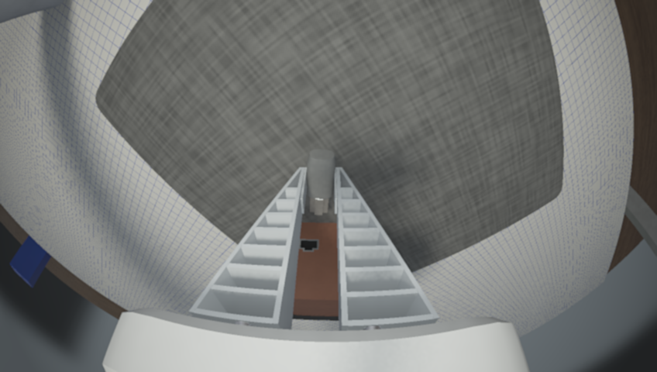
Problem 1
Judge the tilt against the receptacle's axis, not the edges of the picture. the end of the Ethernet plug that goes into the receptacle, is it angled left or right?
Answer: left

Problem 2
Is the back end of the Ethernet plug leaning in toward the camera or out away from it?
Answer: toward

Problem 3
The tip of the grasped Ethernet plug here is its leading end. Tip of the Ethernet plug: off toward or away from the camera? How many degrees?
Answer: Away, 6°

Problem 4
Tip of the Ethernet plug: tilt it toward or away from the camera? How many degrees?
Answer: Toward, 6°

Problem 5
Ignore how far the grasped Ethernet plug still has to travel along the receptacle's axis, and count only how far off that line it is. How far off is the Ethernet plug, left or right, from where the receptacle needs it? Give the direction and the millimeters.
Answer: 7.7 mm right

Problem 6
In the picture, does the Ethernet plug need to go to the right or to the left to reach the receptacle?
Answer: It needs to go to the left.

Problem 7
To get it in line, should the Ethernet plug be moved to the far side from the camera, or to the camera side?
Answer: To the camera side, 4.5 mm.

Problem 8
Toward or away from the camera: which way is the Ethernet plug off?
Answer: Away from the camera

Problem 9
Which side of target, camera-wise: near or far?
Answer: Far.
